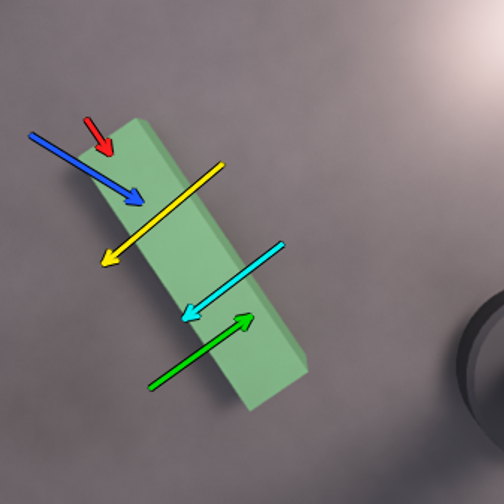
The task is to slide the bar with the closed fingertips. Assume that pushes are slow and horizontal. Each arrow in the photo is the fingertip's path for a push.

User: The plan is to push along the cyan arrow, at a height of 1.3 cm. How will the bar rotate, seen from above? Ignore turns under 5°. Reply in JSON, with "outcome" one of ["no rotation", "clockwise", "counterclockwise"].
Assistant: {"outcome": "clockwise"}

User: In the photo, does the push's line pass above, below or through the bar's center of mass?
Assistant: Below it

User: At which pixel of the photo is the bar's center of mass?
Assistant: (196, 260)

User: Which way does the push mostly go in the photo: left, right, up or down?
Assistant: left

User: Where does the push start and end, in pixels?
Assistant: From (281, 244) to (184, 318)
